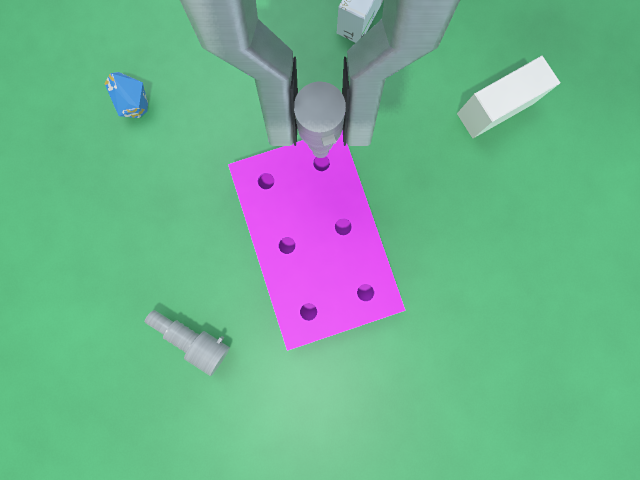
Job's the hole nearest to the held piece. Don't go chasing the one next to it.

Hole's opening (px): [321, 163]
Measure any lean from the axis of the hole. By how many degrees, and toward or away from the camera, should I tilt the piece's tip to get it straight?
2 degrees, toward the camera.
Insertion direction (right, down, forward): [0.00, 0.09, 1.00]
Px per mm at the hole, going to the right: 1.8
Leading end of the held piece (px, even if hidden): [320, 149]
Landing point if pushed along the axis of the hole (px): [320, 167]
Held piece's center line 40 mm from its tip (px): [319, 115]
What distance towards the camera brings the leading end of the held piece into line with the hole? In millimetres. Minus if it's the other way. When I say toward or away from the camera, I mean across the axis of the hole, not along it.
-2.7
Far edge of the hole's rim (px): [321, 154]
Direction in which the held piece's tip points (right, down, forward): [0.01, 0.05, 1.00]
